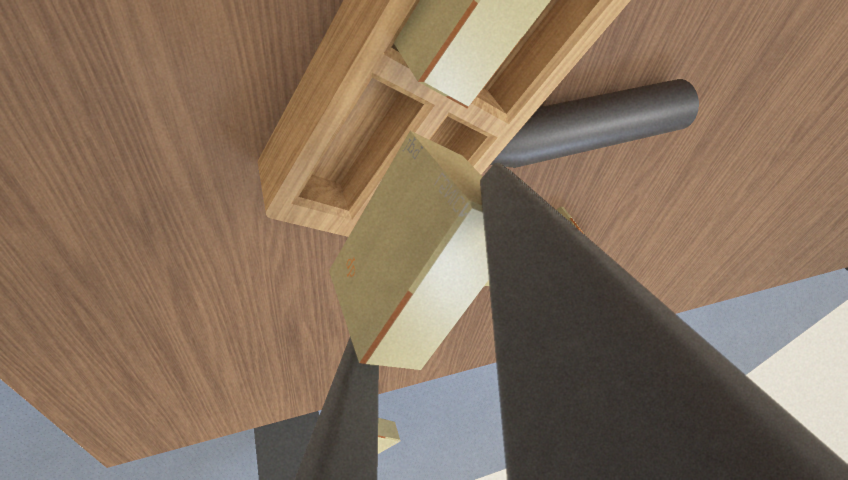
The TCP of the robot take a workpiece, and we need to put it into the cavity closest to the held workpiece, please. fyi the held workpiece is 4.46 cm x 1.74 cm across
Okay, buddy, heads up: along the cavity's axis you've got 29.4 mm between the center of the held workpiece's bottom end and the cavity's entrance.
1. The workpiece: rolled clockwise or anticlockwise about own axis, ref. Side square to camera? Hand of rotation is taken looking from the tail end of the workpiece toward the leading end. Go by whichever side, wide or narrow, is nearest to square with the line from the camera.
Anticlockwise
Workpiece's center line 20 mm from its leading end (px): (419, 257)
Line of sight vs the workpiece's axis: 38°
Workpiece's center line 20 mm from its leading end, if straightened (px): (416, 268)
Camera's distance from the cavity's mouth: 14.8 cm

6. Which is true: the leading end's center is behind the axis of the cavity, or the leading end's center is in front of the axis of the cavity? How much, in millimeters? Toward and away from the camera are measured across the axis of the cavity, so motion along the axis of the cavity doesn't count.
2.0 mm in front

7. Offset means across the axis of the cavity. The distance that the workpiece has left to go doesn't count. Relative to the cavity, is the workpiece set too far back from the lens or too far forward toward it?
Too far forward toward the lens, 2.0 mm.
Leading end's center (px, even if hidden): (393, 212)

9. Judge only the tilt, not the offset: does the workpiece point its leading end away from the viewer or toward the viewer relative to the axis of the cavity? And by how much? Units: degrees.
10° away

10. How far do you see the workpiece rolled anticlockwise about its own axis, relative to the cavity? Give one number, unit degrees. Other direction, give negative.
0
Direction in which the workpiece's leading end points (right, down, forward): [-0.36, -0.57, 0.74]
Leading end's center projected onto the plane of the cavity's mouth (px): (366, 148)
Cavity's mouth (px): (360, 155)
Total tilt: 11°
